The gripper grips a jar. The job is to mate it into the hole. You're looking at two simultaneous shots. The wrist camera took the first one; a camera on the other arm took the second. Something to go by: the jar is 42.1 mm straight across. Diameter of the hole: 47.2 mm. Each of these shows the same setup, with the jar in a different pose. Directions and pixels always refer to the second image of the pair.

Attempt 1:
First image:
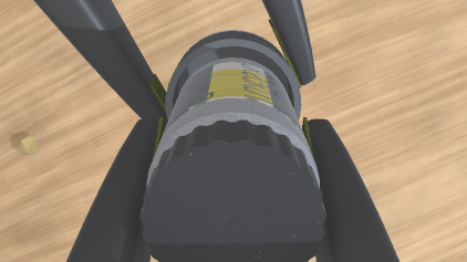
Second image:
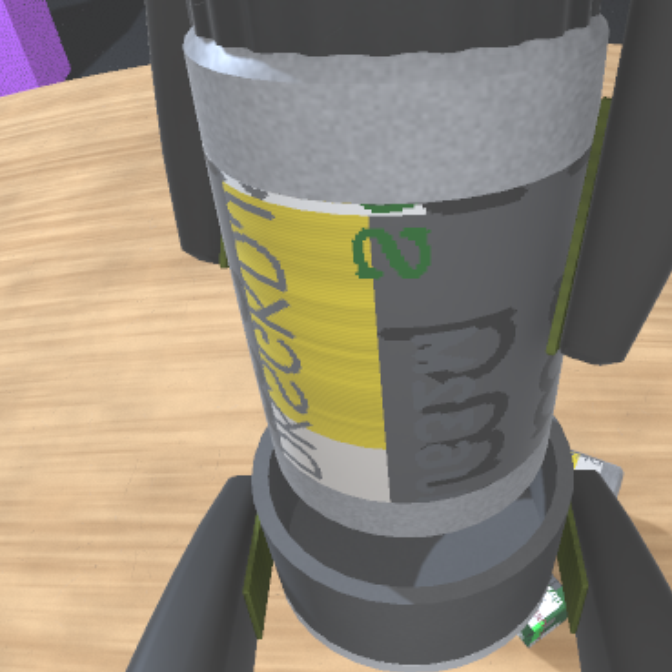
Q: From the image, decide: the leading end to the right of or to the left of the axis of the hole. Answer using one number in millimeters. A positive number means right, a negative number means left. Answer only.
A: 0.0
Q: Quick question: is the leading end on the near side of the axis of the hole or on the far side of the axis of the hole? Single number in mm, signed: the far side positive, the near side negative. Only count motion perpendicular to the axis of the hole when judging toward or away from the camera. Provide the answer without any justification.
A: 0.0
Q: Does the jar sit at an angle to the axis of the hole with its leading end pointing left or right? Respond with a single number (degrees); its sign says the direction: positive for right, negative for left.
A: 0
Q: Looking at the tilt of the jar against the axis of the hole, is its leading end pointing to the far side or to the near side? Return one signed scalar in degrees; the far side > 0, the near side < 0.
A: 0
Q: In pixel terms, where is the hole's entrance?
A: (412, 460)

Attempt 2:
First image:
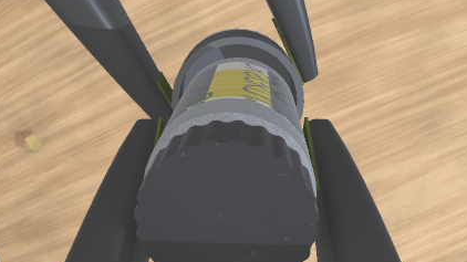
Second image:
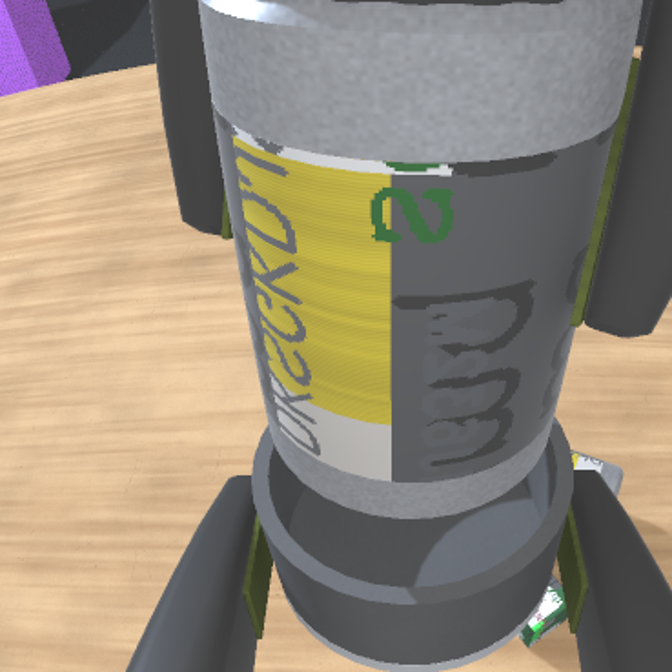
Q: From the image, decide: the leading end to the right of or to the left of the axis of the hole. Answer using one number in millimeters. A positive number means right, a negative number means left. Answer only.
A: 0.0
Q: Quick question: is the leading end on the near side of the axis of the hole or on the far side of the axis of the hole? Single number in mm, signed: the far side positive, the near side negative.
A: -0.1
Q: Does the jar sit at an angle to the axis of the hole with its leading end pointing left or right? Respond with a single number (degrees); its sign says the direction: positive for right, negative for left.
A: -2
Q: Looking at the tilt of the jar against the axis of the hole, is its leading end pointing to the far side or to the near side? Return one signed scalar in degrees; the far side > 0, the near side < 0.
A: +1
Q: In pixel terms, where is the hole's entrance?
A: (412, 460)

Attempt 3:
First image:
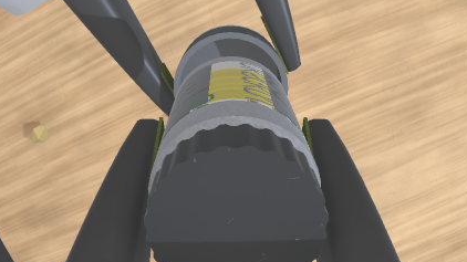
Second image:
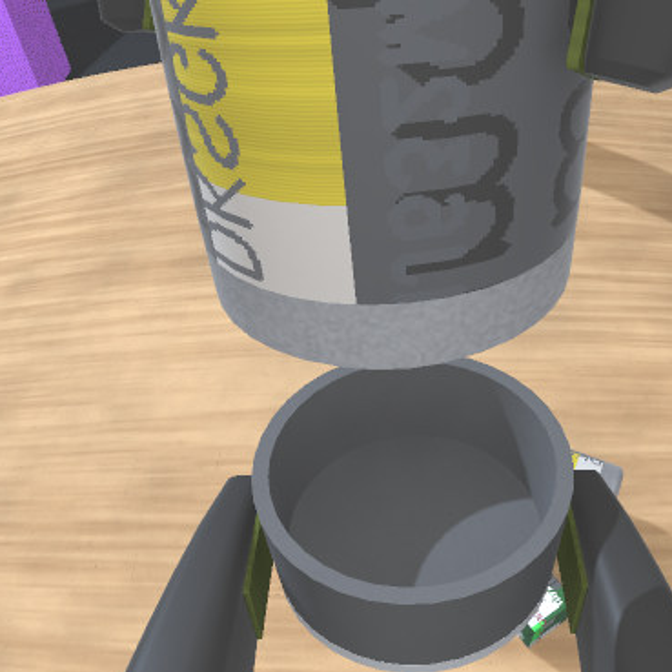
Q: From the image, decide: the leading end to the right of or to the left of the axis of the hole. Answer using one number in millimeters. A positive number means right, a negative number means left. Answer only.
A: -1.5
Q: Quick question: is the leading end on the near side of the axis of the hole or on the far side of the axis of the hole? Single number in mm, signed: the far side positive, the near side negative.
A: -2.6
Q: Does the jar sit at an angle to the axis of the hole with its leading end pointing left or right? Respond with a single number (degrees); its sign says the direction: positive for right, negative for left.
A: 0
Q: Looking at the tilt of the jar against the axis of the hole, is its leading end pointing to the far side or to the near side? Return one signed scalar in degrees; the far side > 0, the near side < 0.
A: -1
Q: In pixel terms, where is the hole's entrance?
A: (412, 460)

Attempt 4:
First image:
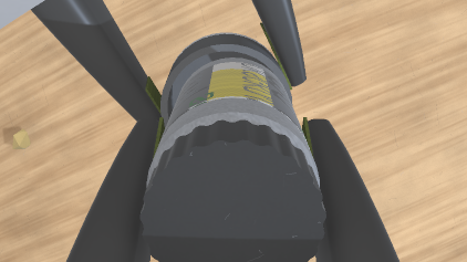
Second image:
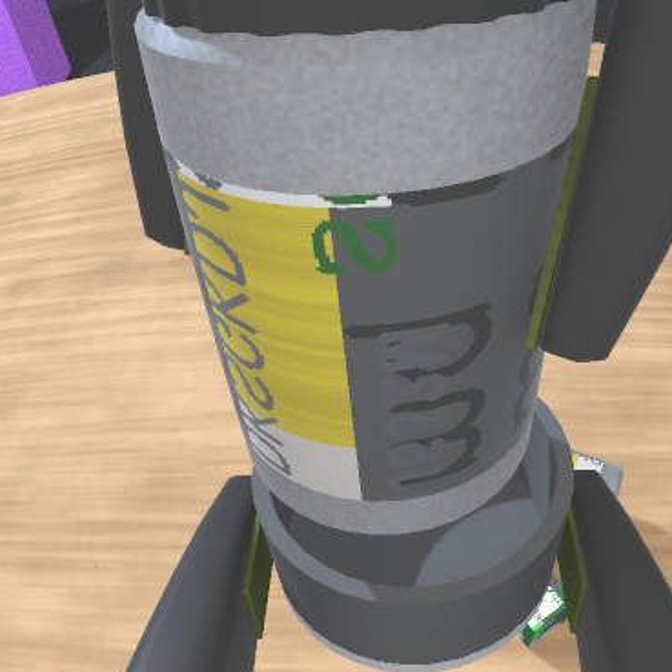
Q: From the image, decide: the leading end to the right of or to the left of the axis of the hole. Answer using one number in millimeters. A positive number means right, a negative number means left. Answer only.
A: -3.4
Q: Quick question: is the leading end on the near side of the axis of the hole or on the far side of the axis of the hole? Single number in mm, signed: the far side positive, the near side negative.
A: -1.6
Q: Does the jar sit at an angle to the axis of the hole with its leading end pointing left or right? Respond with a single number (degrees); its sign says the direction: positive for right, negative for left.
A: -1
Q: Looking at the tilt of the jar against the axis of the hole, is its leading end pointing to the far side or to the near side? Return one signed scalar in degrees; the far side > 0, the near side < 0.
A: +3
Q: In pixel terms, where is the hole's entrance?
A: (412, 460)

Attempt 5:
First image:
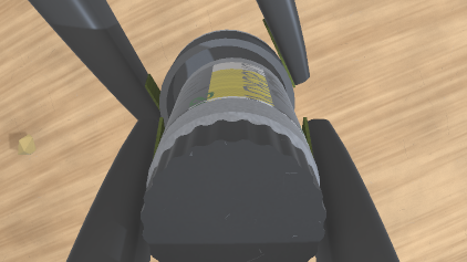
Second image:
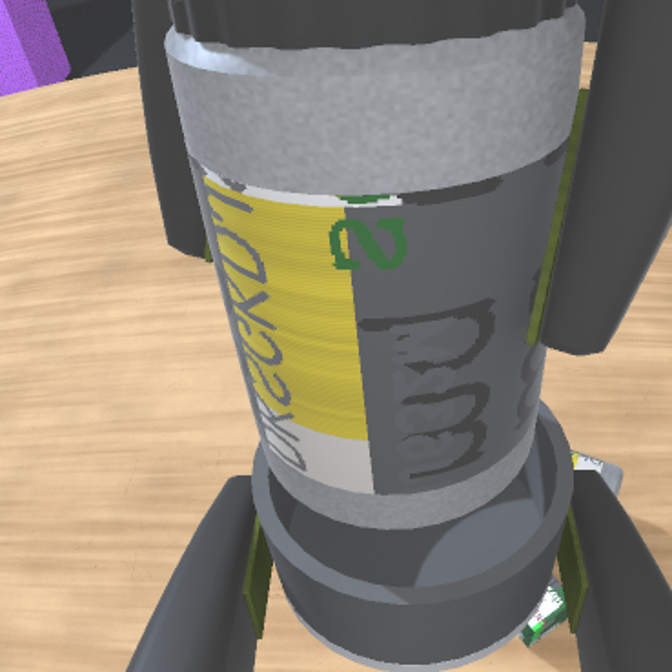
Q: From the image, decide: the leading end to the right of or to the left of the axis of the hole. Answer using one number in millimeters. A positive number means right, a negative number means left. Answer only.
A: -2.0
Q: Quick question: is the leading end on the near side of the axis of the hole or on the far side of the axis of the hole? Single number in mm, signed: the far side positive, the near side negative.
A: +1.2
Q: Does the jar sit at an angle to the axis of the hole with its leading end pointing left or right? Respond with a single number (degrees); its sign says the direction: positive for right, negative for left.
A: 0
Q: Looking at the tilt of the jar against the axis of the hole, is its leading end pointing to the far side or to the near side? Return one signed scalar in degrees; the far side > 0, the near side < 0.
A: 0
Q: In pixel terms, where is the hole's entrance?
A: (412, 460)

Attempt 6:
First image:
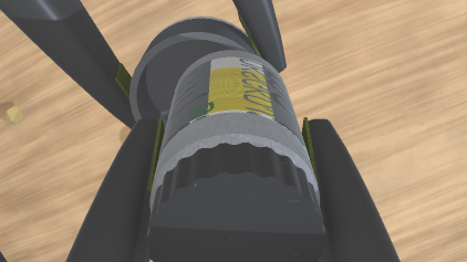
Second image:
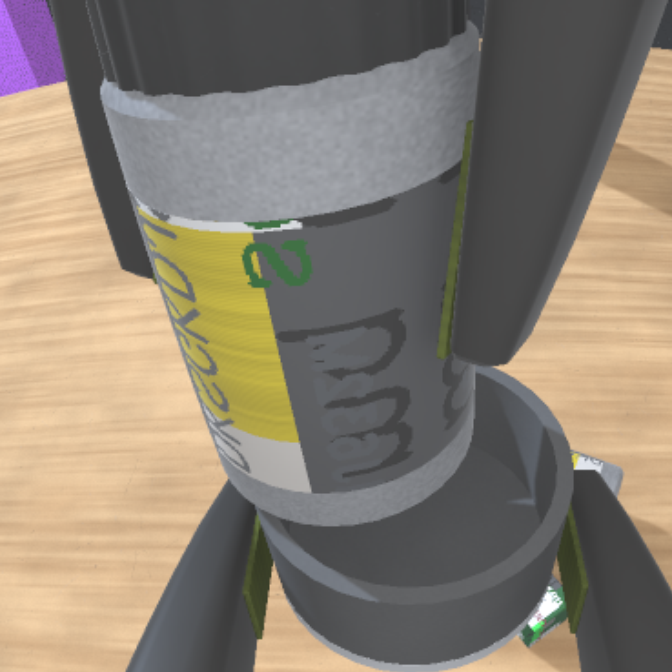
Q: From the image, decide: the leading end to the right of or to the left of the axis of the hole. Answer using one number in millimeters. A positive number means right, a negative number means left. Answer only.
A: -10.4
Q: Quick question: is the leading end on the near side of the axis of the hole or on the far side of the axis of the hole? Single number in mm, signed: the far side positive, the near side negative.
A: +6.2
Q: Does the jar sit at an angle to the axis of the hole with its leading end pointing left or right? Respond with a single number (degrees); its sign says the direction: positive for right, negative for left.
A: +1
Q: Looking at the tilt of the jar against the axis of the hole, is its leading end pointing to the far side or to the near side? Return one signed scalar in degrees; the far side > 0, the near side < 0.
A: -1
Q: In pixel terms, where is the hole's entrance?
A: (412, 460)
